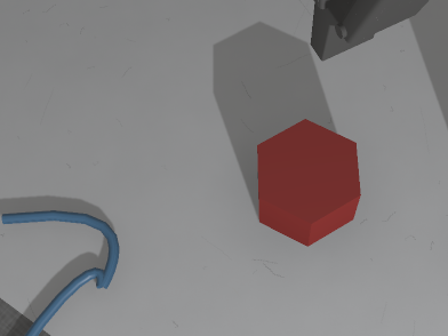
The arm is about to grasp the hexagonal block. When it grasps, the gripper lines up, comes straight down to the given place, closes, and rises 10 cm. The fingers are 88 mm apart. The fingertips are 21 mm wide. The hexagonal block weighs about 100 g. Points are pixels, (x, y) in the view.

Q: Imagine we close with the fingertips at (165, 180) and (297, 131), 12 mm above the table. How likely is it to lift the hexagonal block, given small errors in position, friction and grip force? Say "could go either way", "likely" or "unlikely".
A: unlikely
